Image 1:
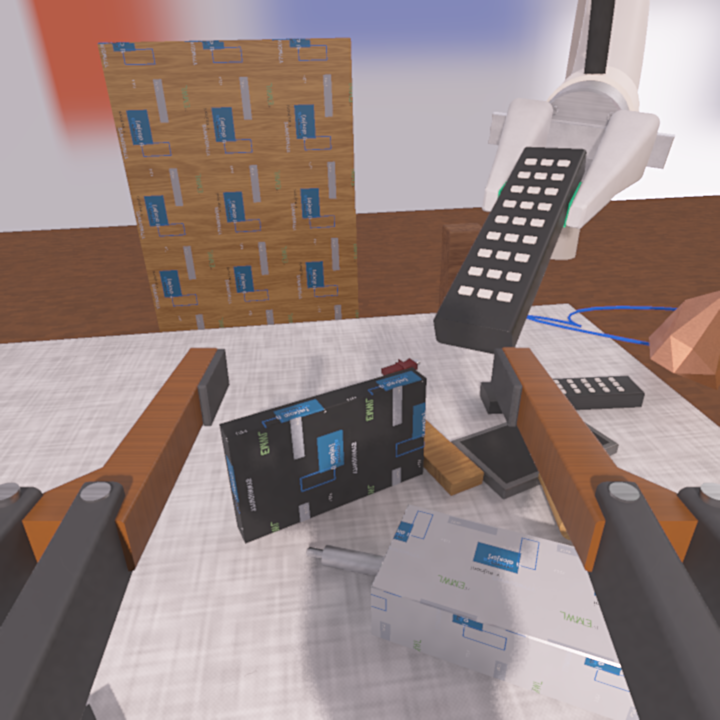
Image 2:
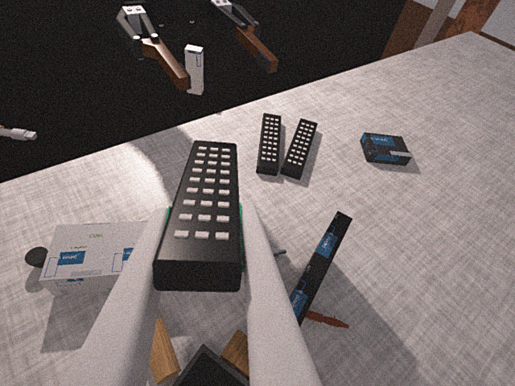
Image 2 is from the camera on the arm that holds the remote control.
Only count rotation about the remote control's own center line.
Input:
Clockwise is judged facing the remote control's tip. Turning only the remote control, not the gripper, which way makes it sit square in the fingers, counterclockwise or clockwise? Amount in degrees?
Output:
7° clockwise
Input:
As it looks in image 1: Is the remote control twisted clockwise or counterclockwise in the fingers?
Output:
Counterclockwise
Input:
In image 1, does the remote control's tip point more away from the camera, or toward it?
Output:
Toward
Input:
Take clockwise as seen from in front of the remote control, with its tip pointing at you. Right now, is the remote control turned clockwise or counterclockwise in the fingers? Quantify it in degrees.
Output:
7° counterclockwise
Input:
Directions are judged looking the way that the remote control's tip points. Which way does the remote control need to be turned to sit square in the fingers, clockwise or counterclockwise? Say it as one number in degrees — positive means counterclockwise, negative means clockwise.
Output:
7
